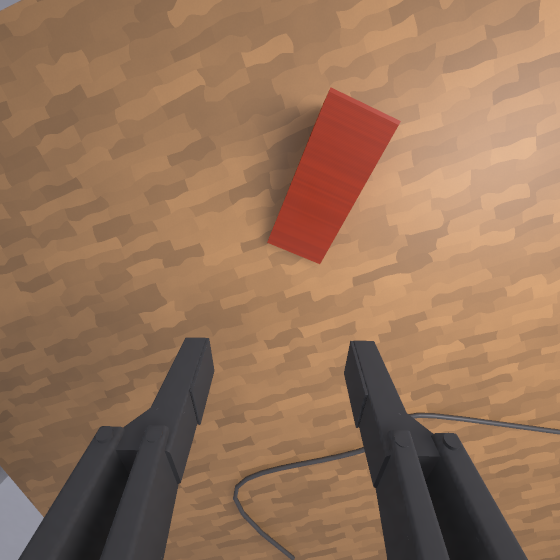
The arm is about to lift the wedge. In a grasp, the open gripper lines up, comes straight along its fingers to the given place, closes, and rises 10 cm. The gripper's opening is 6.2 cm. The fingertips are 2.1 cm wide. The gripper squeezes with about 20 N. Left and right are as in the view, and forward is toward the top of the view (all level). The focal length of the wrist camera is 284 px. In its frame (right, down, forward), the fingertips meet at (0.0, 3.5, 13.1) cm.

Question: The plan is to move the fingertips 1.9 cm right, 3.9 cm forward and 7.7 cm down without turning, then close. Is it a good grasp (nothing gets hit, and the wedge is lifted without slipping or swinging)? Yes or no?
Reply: No

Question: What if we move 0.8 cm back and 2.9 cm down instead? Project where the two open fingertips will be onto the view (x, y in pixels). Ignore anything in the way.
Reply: (225, 340) and (334, 342)

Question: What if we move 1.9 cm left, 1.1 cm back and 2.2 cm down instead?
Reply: (189, 349) and (302, 351)

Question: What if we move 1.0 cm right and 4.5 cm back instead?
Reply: (238, 432) and (360, 434)
